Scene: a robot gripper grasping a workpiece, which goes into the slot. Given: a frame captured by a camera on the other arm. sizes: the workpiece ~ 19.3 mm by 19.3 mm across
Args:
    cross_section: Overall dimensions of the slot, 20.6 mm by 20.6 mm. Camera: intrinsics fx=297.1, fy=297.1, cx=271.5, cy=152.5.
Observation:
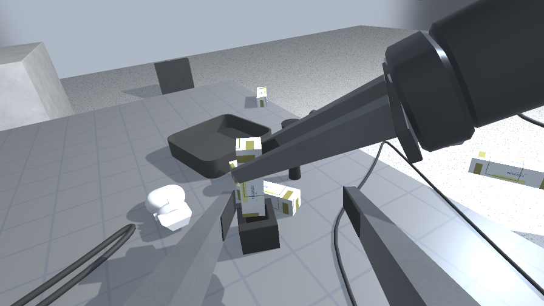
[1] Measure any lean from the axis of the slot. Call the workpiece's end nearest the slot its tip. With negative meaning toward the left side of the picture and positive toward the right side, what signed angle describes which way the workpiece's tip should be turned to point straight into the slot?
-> +3°
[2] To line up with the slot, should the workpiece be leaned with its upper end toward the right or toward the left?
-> Its upper end should be leaned toward the left.
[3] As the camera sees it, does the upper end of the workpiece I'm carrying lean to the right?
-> Yes
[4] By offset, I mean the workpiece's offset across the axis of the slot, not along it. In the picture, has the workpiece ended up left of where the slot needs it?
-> Yes
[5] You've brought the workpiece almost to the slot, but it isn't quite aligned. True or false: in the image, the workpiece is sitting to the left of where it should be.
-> True
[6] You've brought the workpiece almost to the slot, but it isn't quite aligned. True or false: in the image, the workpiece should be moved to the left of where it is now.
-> False
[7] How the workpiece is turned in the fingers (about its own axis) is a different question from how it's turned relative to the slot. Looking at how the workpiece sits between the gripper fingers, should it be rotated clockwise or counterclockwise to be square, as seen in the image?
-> Clockwise
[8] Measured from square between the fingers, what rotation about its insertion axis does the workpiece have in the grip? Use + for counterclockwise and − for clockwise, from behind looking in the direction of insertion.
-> 19°
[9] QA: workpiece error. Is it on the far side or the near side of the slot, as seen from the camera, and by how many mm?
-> Far side, 2.3 mm
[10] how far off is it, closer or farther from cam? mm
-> farther, 2.3 mm
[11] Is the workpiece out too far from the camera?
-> Yes
